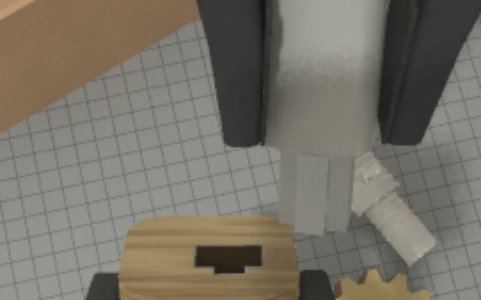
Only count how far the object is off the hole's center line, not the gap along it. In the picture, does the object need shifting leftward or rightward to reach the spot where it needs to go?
It needs shifting leftward.

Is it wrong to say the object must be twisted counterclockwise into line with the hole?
No

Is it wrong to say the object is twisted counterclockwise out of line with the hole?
Yes

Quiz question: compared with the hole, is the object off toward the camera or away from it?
Away from it

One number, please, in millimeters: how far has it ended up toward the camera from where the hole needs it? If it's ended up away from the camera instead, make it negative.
-1.8 mm
